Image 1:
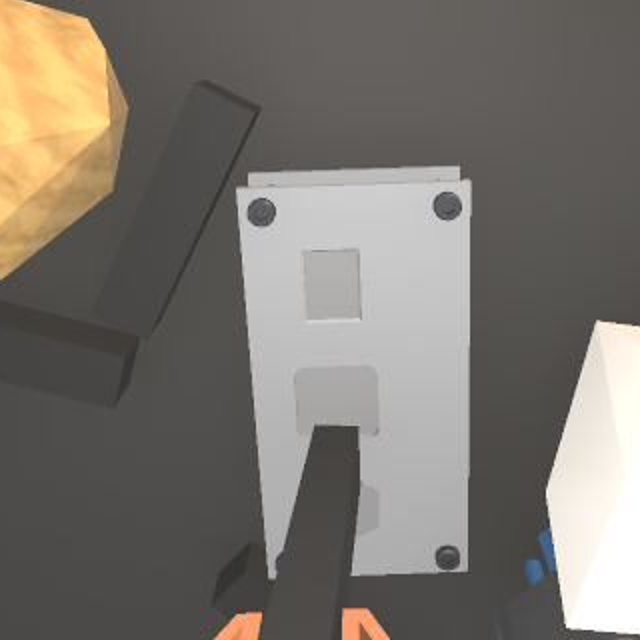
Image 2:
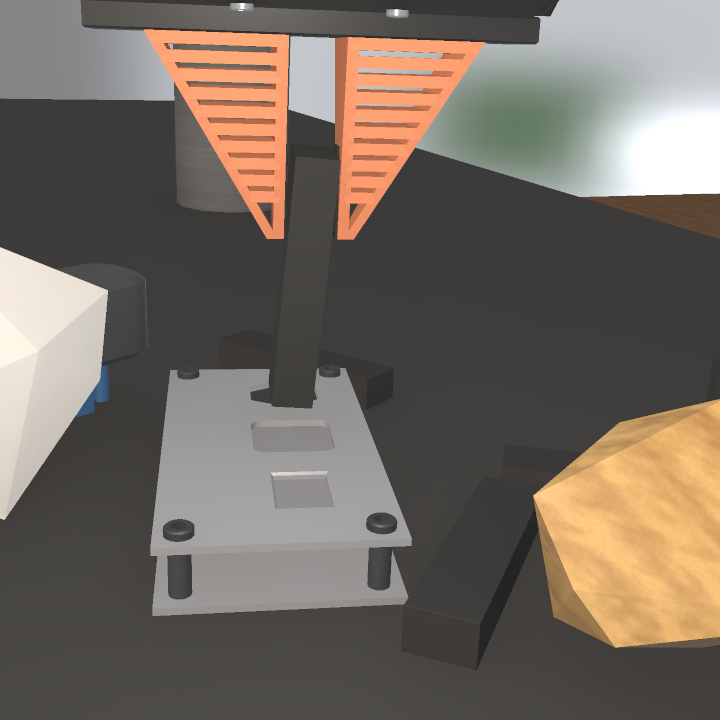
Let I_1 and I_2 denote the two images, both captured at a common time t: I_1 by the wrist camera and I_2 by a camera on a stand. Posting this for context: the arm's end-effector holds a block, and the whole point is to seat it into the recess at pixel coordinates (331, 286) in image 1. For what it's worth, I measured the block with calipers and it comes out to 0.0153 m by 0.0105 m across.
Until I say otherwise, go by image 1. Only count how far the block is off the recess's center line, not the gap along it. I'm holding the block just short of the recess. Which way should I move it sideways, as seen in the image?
Left.
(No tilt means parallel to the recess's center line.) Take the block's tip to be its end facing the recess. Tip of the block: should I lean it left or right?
Left.
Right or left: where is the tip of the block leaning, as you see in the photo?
right
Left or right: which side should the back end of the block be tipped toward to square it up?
Right
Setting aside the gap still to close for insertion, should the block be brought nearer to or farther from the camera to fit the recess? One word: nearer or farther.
nearer
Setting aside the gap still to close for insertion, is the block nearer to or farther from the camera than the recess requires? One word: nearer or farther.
farther
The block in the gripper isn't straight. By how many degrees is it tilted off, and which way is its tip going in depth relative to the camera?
4°, tip away from the camera
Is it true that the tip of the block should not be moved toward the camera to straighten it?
No
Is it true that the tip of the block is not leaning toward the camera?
Yes
